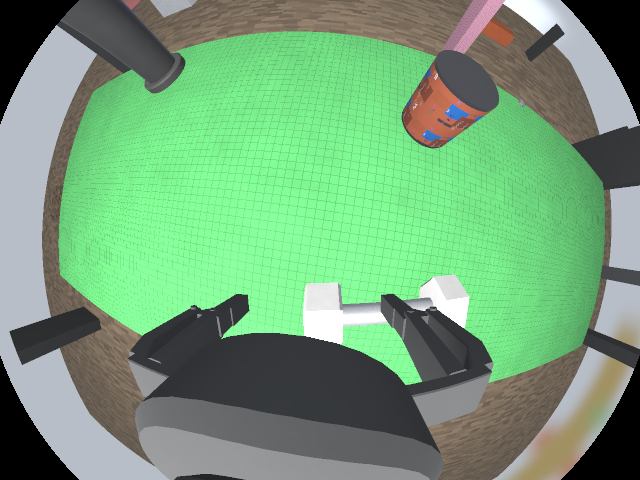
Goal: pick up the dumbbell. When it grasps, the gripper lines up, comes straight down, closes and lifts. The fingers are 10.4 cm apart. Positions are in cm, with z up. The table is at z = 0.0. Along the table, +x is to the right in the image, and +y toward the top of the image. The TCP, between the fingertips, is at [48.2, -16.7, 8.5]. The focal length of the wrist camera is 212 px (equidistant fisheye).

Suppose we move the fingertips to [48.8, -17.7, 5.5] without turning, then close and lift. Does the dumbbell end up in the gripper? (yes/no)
no
